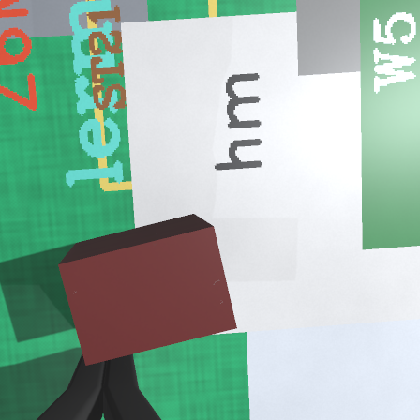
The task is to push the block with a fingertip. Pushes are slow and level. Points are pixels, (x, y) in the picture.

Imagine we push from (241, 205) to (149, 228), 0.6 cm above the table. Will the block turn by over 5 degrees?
Yes
